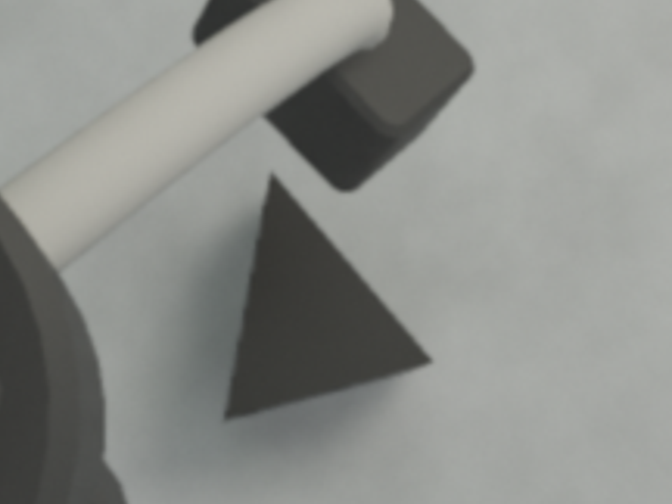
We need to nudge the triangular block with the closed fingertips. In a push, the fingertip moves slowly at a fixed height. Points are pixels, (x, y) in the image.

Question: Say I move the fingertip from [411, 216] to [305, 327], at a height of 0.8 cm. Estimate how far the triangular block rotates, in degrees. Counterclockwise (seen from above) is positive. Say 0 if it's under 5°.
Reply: 0
